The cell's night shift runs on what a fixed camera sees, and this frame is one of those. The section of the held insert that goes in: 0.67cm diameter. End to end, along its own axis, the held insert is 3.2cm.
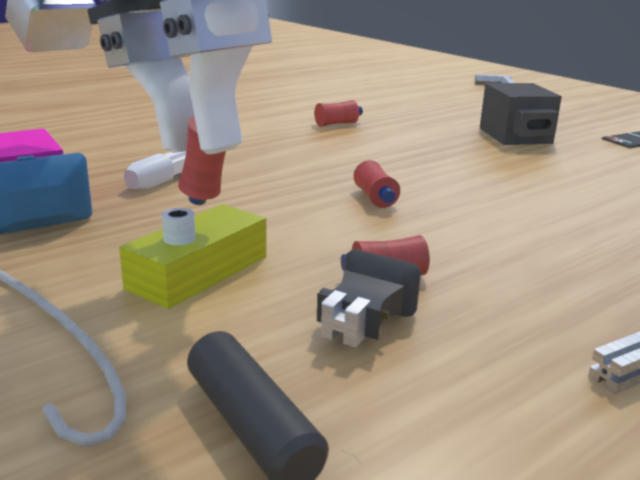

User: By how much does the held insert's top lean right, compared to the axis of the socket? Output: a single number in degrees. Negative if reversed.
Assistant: +10.2
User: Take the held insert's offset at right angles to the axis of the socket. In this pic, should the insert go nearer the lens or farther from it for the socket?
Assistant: Nearer
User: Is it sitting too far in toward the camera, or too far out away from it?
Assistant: Too far out away from it
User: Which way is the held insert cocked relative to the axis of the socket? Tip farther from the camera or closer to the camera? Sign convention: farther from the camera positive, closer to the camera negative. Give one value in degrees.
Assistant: +13.7
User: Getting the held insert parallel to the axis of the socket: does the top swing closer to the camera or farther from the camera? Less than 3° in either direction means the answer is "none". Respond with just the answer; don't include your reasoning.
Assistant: Farther
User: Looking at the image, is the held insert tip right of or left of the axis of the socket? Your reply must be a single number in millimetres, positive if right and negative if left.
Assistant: +7.2
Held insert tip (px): (197, 200)
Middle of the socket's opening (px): (178, 213)
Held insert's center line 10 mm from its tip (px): (201, 178)
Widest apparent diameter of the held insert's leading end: 18 px
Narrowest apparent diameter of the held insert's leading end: 10 px
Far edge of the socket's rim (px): (178, 210)
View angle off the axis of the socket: 67.7°
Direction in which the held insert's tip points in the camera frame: [-0.25, 0.78, 0.57]
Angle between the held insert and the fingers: 30.2°
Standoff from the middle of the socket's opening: 1.1 mm
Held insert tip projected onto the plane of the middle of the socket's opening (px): (197, 203)
